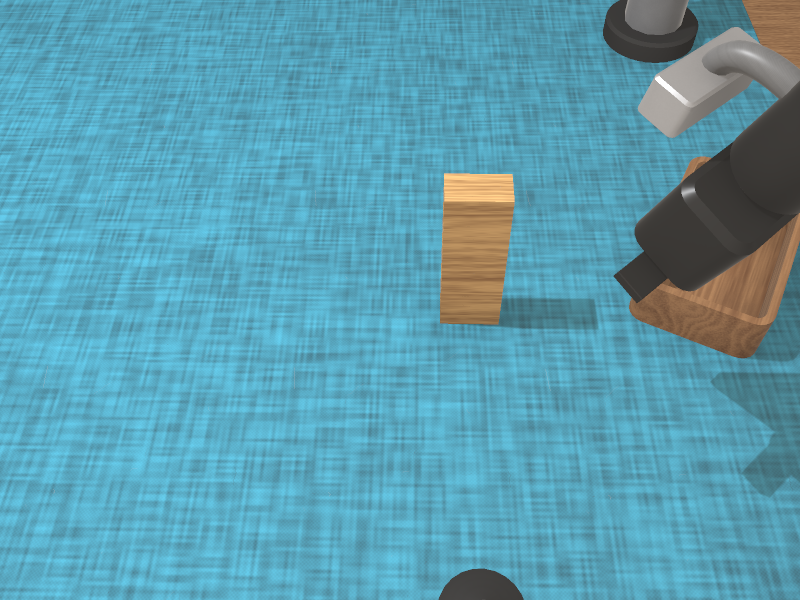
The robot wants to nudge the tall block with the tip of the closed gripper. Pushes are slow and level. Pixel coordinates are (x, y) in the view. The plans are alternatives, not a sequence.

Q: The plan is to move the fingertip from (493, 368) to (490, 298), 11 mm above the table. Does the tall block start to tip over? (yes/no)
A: no

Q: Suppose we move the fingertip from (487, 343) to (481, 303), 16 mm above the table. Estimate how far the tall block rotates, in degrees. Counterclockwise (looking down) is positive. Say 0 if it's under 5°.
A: 28
